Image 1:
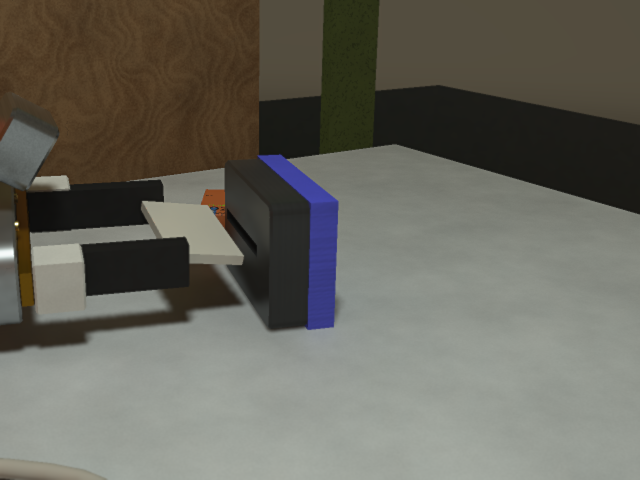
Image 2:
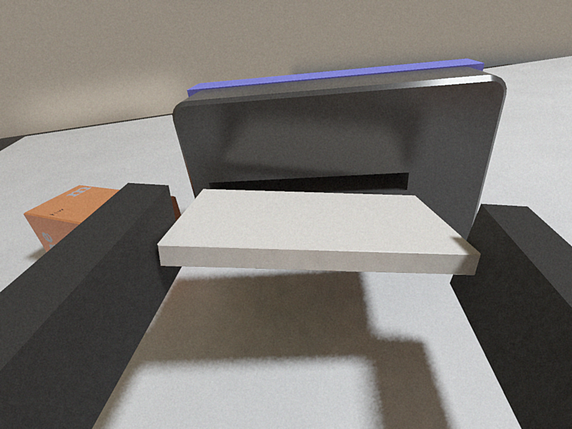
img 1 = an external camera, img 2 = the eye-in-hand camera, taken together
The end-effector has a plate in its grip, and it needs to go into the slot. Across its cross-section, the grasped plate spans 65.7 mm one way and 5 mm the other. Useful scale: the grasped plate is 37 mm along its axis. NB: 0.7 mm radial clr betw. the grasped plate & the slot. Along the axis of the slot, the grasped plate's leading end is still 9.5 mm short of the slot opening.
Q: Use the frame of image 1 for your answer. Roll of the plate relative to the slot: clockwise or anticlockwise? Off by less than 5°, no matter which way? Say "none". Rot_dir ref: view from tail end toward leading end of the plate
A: Clockwise
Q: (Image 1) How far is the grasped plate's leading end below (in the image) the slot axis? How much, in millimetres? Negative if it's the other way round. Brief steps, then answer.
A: Leading end at (224, 233), slot at (241, 231)
Gap along the axis ≈ 9.5 mm
Pushed straight in, it lands at (241, 232)
Its miss has a component of 1.0 px toward the bottom of the picture
Scale that way ≈ 1.88 px/mm
Offset = 1.0 / 1.88 = 0.5 mm
So: 0.5
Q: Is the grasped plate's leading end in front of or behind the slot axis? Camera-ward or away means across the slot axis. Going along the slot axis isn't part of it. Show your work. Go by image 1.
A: Image 1: leading end at (224, 233), slot at (241, 231)
Image 2: leading end at (308, 199), slot at (305, 186)
Let g be the gap along the axis, d the offset away from image 1's camera, and s the offset downward in image 1
s ≈ 0.5 mm
In image 1 it looks 9.0 mm out along the axis: 0.97 g + 0.22 d = 9.0
In image 2 it looks 1.4 mm across the axis (right is positive): -0.89 d + 0.45 s = 1.4
Solving: g = 9.6 mm, d = -1.3 mm
So: In front
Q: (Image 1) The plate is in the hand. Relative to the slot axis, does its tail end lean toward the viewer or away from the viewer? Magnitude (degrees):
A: Toward, 8°
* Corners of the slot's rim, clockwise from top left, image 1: (227, 208), (257, 245), (256, 257), (227, 218)
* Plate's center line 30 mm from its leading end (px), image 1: (169, 230)
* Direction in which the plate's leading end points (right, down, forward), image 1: [0.90, 0.05, 0.44]
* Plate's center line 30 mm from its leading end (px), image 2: (315, 243)
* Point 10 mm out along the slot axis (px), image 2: (304, 200)
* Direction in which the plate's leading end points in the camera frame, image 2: [0.01, -0.38, 0.93]
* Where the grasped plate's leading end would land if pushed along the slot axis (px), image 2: (309, 186)
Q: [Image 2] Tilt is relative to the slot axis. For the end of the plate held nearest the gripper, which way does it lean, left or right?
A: right
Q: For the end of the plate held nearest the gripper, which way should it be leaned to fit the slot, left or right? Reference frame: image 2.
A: left
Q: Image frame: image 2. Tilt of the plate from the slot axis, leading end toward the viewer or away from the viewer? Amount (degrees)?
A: Away, 10°
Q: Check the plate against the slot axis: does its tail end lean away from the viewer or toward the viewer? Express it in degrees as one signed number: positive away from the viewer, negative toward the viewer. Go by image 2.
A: -10
